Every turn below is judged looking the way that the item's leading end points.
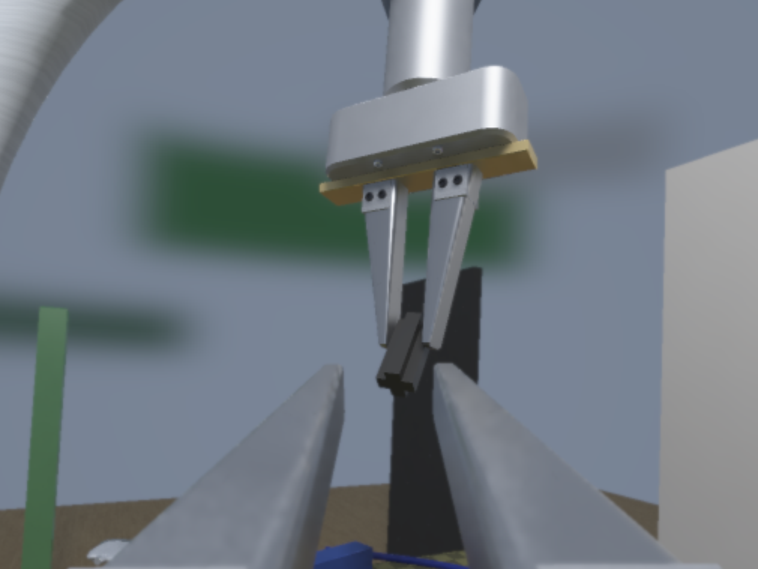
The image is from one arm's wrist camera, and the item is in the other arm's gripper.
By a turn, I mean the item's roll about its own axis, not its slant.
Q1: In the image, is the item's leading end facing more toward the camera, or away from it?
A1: toward
